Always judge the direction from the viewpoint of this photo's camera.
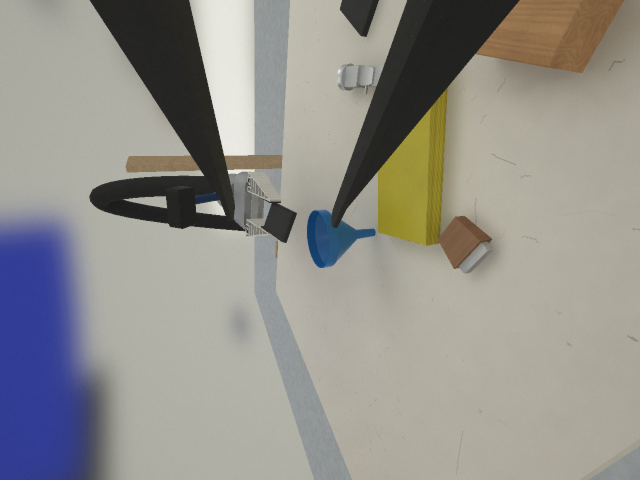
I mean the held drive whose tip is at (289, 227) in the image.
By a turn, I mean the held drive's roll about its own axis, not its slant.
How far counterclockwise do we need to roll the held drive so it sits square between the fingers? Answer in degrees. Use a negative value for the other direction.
17
